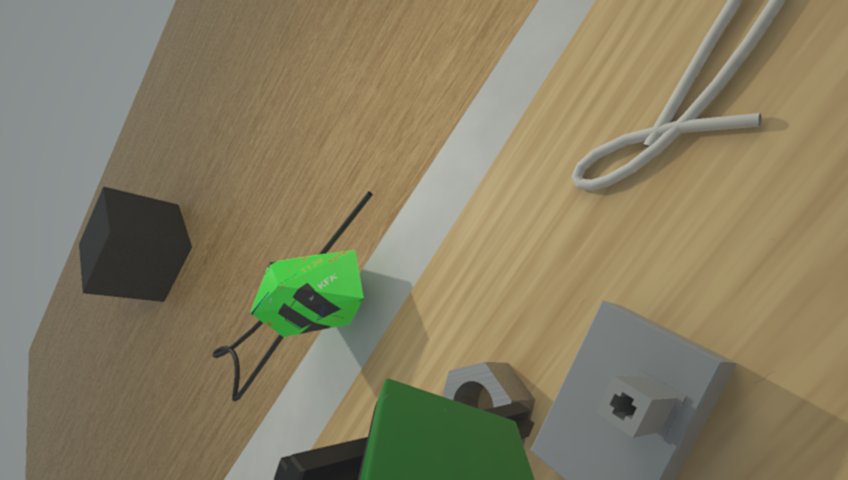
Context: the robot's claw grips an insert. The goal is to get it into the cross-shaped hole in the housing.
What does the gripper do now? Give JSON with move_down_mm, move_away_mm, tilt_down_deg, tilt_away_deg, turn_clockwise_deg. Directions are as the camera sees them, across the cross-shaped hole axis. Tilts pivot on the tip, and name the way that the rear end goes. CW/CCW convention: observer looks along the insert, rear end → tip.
{"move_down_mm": -1.0, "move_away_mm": 5.5, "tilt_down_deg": -5, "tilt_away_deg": 1, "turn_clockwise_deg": 1}
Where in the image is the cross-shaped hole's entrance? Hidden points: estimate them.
(622,406)
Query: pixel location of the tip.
(519,420)
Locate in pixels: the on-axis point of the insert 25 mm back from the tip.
(448,440)
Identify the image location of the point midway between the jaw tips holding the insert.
(431,448)
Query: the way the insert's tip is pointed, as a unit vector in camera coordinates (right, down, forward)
[0.65, 0.12, 0.75]
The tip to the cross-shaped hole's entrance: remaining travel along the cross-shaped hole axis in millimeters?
70.1 mm
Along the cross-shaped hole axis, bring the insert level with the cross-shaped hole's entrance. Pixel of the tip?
(640,407)
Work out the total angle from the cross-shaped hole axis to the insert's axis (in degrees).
5
